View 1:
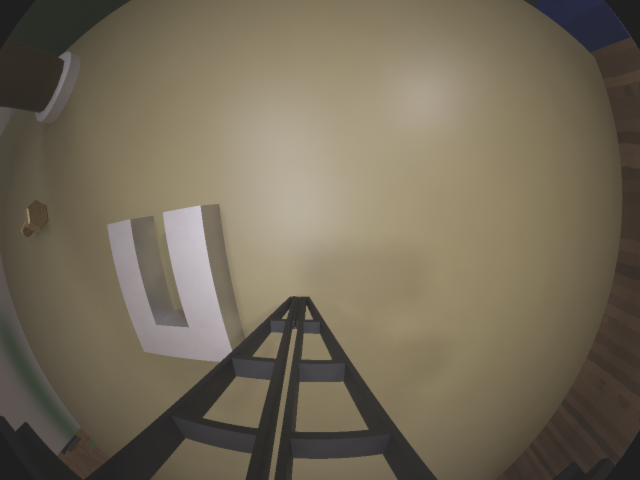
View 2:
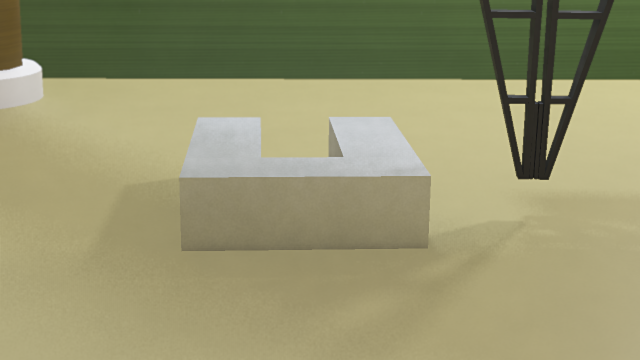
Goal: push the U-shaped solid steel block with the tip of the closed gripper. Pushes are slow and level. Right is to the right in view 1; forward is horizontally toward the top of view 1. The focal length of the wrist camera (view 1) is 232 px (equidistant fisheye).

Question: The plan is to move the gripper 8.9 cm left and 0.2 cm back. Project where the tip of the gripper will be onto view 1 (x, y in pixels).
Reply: (169, 293)

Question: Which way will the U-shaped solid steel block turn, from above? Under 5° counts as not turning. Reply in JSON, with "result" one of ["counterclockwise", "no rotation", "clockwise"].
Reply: {"result": "no rotation"}

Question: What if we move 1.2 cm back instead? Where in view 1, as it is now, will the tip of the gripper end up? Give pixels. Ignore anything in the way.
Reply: (300, 317)
